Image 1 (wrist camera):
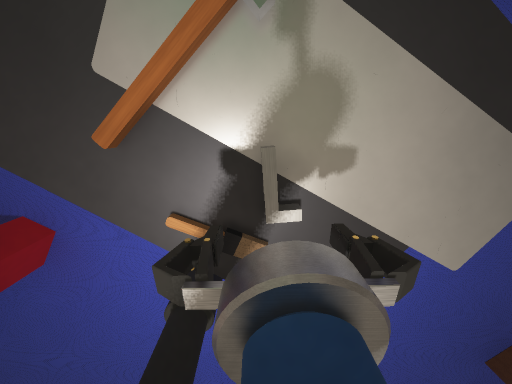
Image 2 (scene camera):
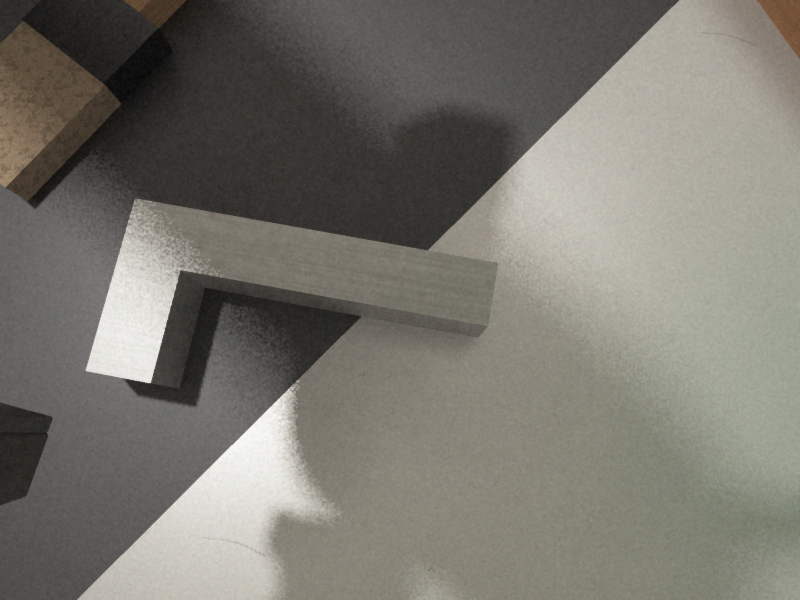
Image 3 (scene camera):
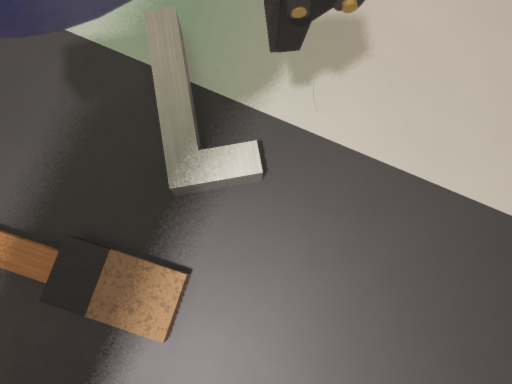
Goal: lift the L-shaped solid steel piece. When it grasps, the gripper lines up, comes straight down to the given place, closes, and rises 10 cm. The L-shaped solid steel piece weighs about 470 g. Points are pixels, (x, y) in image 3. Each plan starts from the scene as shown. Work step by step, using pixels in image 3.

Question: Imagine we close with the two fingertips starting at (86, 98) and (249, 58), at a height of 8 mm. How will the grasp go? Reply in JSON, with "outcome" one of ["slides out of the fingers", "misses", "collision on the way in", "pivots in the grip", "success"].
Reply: Way in: clear.
The fingers overlap it by 15 mm from their tips.
Width at the pads: 19 mm
Once gripped, the pads press on it head-on.
Weight: about 470 g
Center of mass: (188, 116), 28 mm horizontally from the middle of where it's gripped
The pads can hold that.
Answer: {"outcome": "success"}

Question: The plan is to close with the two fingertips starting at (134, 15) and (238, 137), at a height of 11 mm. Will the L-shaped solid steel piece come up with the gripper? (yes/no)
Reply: Way in: a finger hits the L-shaped solid steel piece at (227, 145).
Answer: no

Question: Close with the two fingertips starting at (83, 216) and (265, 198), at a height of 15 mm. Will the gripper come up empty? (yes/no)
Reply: Way in: clear.
The fingers overlap it by 8 mm from their tips.
They only catch its edge, so the first finger pushes it aside.
Answer: yes

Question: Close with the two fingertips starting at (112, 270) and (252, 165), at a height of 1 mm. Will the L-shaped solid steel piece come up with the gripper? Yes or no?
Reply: Way in: a finger hits the L-shaped solid steel piece at (260, 161).
Answer: No
